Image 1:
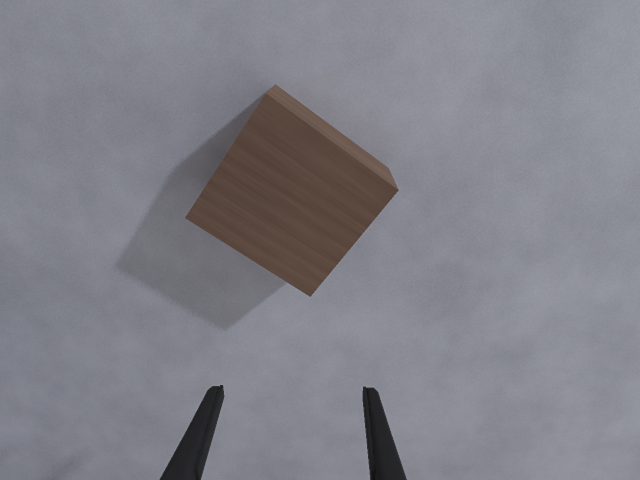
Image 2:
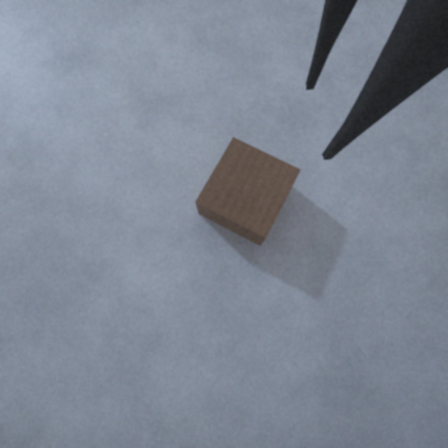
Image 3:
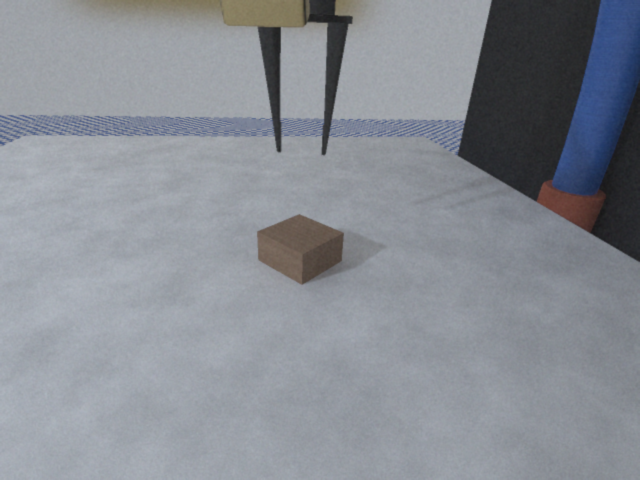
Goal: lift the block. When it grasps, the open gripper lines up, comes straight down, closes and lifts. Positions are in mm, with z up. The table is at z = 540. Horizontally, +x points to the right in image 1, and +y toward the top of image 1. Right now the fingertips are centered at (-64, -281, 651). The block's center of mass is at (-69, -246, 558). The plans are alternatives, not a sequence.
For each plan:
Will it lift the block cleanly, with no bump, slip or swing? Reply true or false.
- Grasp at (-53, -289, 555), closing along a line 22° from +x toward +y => false
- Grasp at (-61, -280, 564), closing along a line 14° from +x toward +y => false
